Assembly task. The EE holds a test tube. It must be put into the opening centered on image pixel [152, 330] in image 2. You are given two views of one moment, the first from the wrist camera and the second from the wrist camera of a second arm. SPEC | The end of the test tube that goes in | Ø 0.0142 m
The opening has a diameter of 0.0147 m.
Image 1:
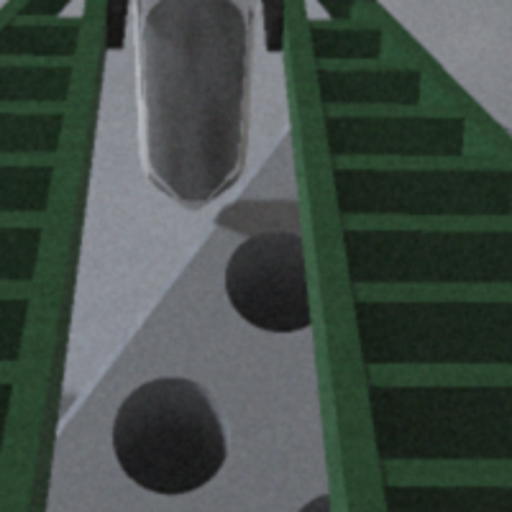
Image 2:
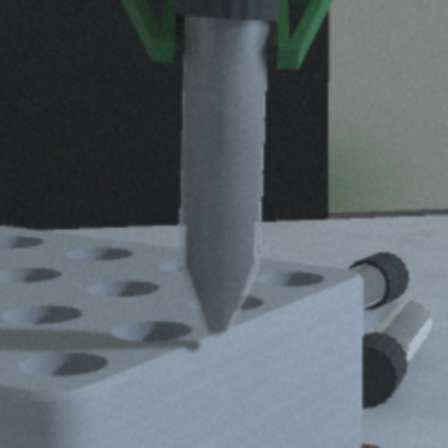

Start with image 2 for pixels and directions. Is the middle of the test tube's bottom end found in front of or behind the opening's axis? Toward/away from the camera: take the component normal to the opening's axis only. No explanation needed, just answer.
In front

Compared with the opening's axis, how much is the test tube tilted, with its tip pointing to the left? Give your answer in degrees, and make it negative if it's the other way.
2

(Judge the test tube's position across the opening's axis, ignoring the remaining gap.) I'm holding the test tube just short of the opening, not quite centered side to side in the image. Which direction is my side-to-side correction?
Leftward.

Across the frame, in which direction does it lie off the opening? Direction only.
right

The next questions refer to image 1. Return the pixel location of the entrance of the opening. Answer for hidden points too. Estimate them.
(279, 280)

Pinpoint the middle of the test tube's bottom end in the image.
(192, 200)

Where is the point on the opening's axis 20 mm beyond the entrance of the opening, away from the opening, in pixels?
(293, 208)

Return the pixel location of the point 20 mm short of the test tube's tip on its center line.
(193, 122)

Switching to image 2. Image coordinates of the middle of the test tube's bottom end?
(217, 335)

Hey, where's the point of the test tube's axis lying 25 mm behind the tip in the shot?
(221, 201)

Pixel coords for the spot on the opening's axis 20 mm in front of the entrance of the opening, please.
(150, 227)

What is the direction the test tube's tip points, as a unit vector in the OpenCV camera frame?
[-0.08, 0.98, 0.20]

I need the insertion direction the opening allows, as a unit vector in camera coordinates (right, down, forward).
[-0.05, 0.98, 0.21]

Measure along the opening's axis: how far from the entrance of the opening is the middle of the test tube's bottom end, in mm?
1.8 mm

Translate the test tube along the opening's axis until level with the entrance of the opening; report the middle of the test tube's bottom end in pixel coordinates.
(217, 344)

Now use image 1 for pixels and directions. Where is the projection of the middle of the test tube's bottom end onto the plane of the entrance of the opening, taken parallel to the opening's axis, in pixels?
(192, 206)

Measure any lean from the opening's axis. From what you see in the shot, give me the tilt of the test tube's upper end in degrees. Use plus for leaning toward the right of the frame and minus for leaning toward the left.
-2°

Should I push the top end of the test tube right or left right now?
Right

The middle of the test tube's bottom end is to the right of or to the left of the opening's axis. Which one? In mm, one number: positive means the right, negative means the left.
-13.2
